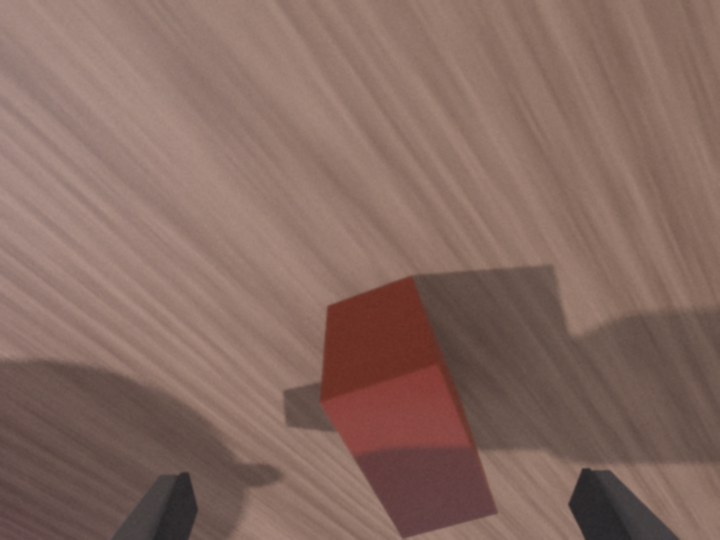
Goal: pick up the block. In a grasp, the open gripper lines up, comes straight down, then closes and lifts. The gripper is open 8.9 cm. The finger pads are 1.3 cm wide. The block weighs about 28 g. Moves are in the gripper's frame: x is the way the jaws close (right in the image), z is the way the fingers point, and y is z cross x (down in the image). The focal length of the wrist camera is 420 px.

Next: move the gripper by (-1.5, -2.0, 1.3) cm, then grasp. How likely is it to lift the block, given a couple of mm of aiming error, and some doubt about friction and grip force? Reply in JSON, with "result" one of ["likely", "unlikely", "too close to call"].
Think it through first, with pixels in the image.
Open fingertips: (134, 385) and (508, 384)
Their height above the table: 1.1 cm
Way in: clear.
The fingers overlap it by 2.1 cm from their tips.
Width at the pads: 2.2 cm
Once gripped, the pads press on it head-on.
Weight: about 28 g
Center of mass: (407, 402), 0.1 cm horizontally from the middle of where it's gripped
The pads can hold that.
Answer: {"result": "likely"}

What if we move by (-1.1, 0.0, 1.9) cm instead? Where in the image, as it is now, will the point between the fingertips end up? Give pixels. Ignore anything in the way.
(341, 424)

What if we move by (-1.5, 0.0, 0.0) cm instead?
(321, 488)

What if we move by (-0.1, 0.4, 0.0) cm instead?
(381, 500)

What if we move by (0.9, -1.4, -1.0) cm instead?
(440, 484)
